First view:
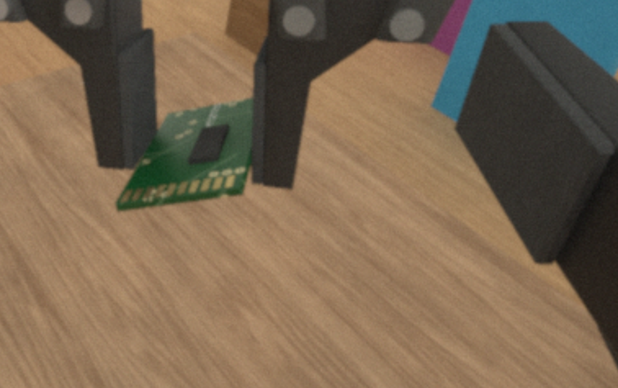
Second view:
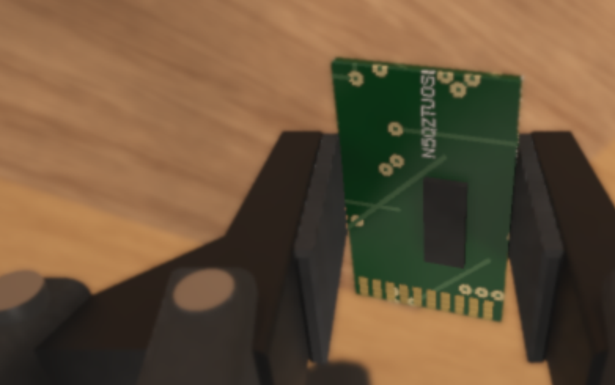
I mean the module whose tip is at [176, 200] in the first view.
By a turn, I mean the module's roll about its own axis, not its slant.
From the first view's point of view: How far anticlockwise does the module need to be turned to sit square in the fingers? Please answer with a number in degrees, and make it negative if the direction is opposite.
-16
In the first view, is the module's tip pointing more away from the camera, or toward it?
Toward
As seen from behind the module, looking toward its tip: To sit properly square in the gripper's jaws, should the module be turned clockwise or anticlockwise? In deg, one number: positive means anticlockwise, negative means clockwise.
16
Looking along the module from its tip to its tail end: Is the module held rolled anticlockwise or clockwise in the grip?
Anticlockwise
